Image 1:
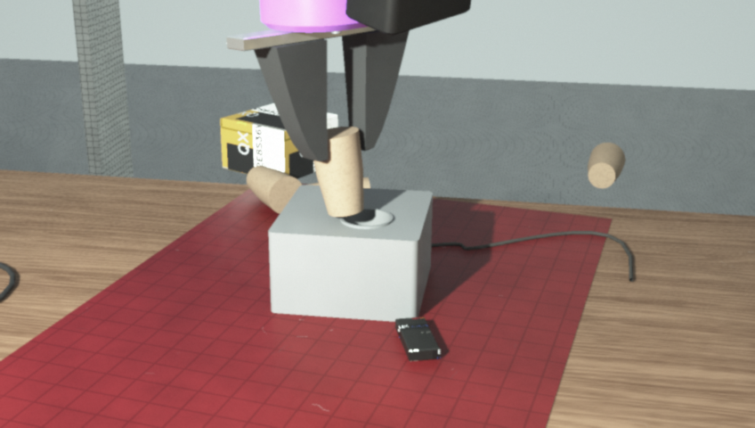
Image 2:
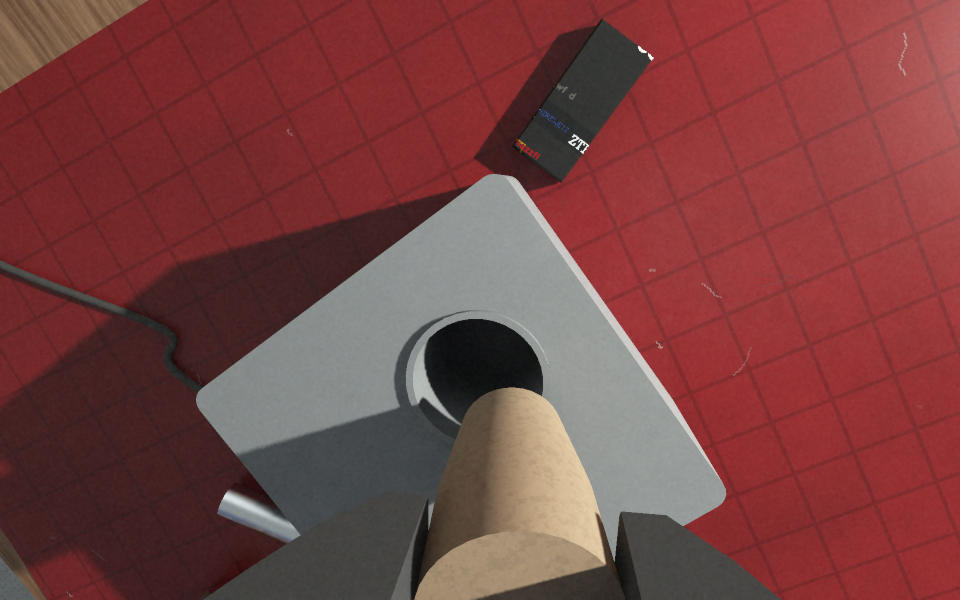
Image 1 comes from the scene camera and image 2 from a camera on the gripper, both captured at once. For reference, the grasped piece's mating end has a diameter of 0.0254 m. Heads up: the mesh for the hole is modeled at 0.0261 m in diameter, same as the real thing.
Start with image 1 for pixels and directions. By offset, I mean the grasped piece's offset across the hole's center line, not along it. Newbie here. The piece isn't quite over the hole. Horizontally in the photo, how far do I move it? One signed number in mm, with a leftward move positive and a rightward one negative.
-11.2 mm
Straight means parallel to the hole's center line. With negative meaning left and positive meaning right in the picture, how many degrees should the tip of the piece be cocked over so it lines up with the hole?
-8°
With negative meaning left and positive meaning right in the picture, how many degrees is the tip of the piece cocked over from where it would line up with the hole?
8°
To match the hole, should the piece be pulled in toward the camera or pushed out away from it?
Pulled in
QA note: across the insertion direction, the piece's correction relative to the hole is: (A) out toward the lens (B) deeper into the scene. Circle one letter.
A
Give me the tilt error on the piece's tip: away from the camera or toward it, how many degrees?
Toward the camera, 3°
